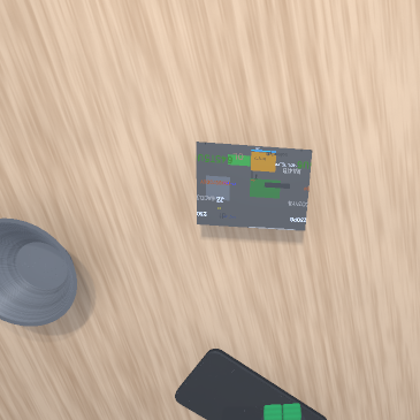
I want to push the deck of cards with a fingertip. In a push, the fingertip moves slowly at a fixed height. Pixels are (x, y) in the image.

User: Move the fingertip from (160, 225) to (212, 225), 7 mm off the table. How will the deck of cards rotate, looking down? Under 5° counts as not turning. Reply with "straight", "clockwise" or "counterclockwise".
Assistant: counterclockwise
